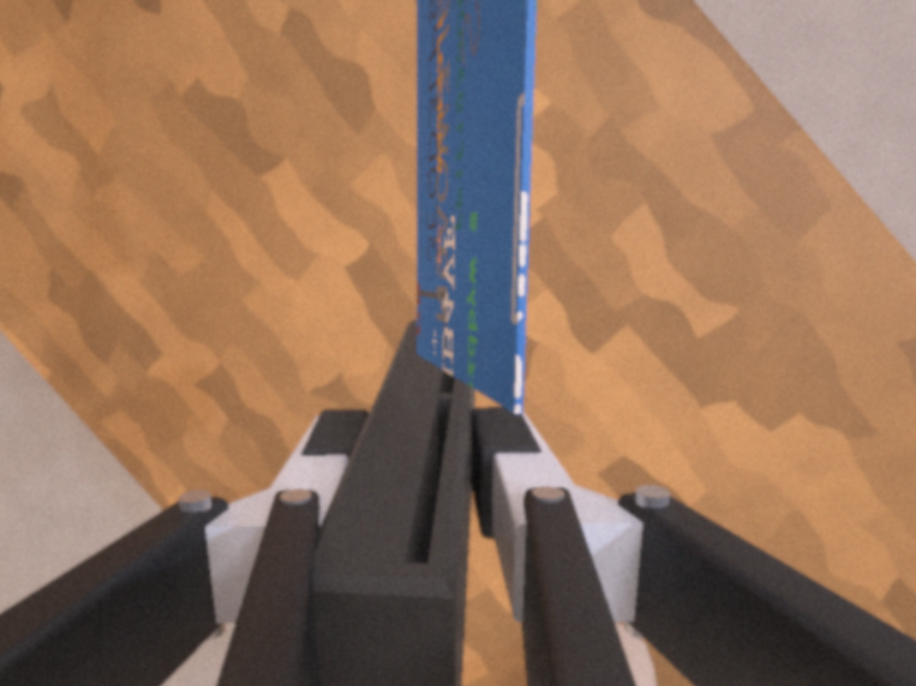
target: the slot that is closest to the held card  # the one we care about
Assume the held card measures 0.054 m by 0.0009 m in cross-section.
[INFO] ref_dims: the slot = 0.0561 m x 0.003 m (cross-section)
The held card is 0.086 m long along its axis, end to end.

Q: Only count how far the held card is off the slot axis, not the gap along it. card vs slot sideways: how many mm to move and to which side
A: 3.5 mm, left
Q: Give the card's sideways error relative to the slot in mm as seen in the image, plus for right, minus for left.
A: +3.5 mm
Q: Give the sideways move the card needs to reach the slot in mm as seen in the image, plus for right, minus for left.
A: -3.5 mm
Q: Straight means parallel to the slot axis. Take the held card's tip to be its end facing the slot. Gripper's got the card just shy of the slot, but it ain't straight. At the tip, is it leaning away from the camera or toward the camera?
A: Toward
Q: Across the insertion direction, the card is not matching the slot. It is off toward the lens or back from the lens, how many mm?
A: Toward the lens, 5.7 mm.
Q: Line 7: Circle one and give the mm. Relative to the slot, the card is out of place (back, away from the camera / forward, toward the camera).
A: Forward, toward the camera, 5.7 mm
